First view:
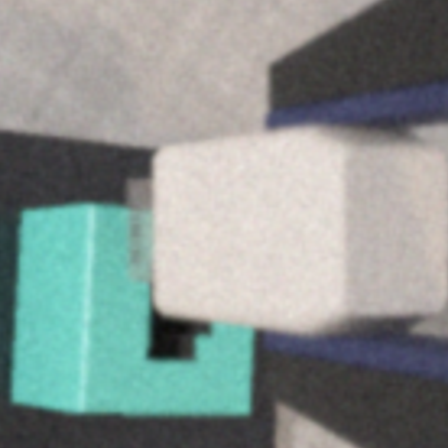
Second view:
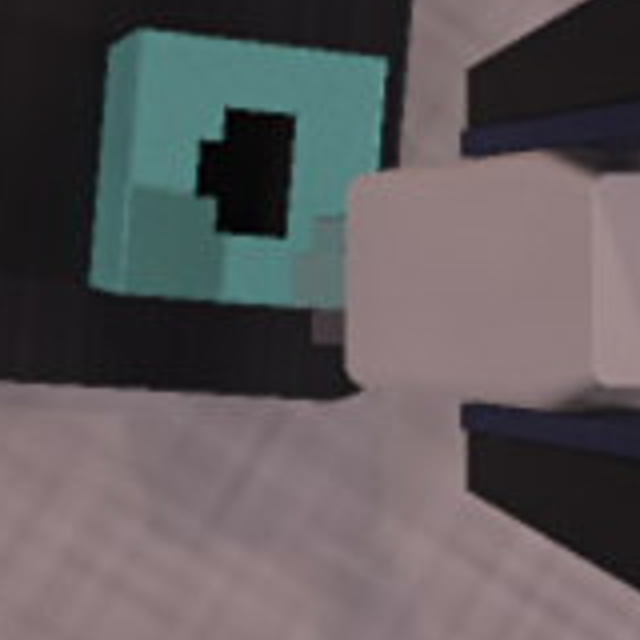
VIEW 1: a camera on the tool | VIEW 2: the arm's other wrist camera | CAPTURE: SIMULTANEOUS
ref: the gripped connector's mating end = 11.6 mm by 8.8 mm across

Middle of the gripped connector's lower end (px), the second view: (343, 280)
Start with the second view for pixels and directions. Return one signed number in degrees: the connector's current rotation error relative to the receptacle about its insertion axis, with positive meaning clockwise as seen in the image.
-4.3
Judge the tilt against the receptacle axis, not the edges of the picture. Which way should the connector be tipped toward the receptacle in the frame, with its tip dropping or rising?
rising
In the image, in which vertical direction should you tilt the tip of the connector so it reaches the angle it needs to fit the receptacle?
Up
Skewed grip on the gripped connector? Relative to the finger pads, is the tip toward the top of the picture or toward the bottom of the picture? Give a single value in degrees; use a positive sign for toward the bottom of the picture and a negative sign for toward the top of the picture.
0.0
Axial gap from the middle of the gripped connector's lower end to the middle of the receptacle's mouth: 7.4 mm
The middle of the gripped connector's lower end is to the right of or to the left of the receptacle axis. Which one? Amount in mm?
Right, 6.7 mm
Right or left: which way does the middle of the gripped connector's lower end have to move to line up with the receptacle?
Left
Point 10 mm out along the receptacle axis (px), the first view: (216, 313)
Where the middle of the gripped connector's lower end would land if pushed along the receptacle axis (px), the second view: (323, 277)
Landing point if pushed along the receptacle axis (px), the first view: (124, 232)
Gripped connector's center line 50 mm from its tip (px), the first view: (380, 230)
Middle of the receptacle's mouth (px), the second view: (255, 173)
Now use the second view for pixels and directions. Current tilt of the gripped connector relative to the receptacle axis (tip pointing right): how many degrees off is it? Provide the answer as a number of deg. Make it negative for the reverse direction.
-7.4
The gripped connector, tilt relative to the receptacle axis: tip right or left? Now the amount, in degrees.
Left, 7.4°
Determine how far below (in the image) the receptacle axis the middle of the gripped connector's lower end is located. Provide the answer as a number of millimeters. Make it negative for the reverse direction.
10.1
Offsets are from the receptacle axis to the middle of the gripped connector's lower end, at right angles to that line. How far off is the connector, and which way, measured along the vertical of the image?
10.1 mm toward the bottom
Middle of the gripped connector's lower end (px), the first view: (154, 230)
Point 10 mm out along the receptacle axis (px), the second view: (280, 171)
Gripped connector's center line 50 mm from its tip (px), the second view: (636, 280)
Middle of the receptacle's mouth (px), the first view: (173, 312)
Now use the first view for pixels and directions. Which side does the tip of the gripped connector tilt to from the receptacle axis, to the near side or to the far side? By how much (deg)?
Far side, 7.4°
